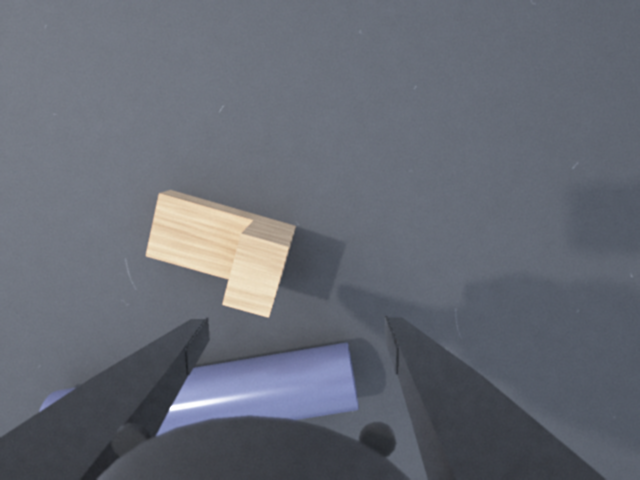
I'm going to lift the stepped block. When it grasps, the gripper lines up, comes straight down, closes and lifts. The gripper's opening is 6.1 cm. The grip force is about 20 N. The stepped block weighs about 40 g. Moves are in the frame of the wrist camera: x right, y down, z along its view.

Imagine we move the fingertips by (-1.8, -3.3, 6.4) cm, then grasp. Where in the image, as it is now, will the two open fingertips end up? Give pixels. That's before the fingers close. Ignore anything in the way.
(204, 235) and (328, 233)

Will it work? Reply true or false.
true
